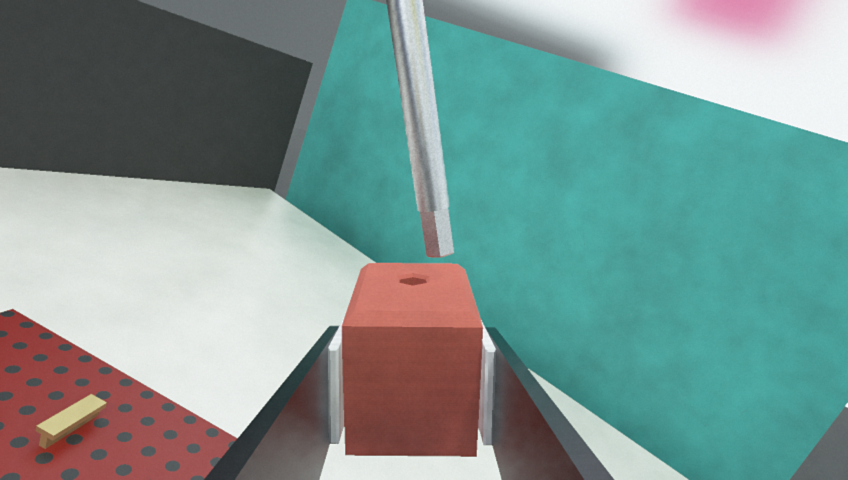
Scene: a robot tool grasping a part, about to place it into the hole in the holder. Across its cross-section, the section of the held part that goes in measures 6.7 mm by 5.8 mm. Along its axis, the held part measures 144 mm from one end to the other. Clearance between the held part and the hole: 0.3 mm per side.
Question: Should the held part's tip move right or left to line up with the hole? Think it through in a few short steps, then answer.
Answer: Tip at x=440, y=253, hole at x=412, y=279
Gap along the axis ≈ 9.0 mm
Pushed straight in, it lands at x=439, y=293
Its miss has a component of 26.4 px right
Scale that way ≈ 4.43 px/mm
Offset = 26.4 / 4.43 = 6.0 mm
Answer: Left
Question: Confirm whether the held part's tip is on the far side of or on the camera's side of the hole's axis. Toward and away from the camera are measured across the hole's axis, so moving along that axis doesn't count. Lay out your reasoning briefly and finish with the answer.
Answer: Tip at x=440, y=253, hole at x=412, y=279
Gap along the axis ≈ 9.0 mm
Pushed straight in, it lands at x=439, y=293
Its miss has a component of 13.9 px towards the camera
Scale that way ≈ 1.5 px/mm
Offset = 13.9 / 1.5 = 9.3 mm
Answer: Camera's side
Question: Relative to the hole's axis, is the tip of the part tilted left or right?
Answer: Right
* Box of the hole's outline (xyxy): [399, 274, 426, 284]
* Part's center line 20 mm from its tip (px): x=426, y=159
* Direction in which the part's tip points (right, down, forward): [0.15, 0.95, 0.28]
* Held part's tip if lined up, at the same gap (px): x=413, y=241
